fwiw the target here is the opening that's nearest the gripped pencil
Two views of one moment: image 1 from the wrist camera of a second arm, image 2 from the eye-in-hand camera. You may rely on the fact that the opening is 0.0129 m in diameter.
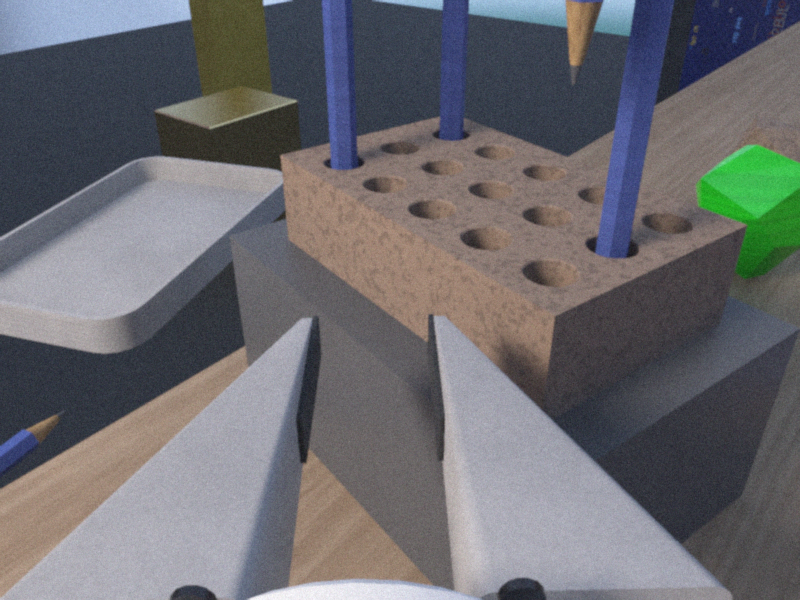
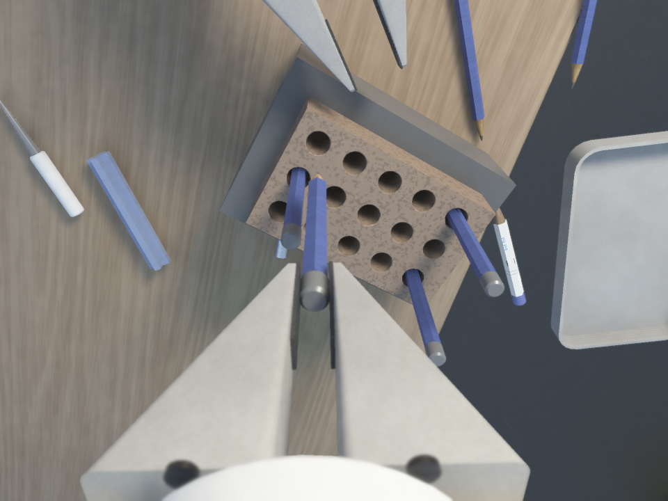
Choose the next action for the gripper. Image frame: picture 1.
It's lined up and straight, so slide it straight in.
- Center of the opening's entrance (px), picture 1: (550, 272)
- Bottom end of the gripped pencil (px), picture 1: (573, 84)
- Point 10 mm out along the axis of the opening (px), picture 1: (555, 234)
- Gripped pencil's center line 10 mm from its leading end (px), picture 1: (580, 33)
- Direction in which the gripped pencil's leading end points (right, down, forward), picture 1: [0.00, 0.85, 0.53]
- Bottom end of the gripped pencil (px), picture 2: (317, 173)
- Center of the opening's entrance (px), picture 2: (318, 143)
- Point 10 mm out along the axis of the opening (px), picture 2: (317, 149)
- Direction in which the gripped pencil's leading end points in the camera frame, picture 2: [-0.02, -0.46, 0.89]
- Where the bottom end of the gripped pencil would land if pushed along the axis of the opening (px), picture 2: (318, 146)
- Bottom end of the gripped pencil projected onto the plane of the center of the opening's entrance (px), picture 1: (551, 269)
